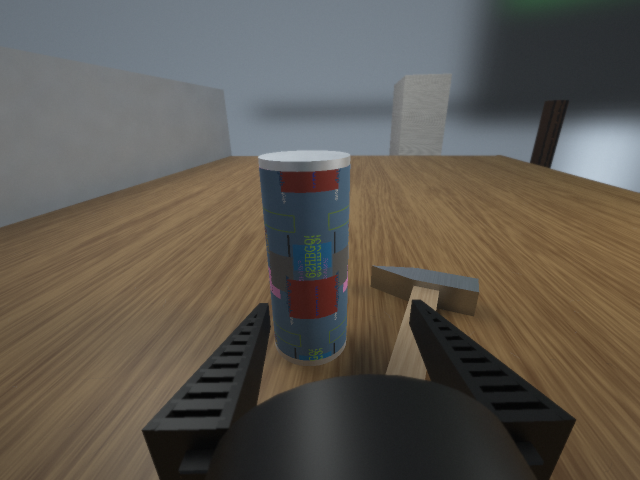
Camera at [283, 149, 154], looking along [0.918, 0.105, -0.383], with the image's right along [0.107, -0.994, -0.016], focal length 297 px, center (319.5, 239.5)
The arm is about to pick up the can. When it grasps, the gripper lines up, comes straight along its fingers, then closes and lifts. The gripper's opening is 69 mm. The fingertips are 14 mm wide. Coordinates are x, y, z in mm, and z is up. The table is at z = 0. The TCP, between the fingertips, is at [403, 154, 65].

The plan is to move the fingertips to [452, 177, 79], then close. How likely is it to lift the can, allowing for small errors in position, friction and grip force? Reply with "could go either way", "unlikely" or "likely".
likely

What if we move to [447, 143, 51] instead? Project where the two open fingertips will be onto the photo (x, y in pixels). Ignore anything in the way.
[306, 292] and [414, 290]

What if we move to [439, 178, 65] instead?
[245, 277] and [359, 274]

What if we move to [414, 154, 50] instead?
[277, 325] and [404, 322]
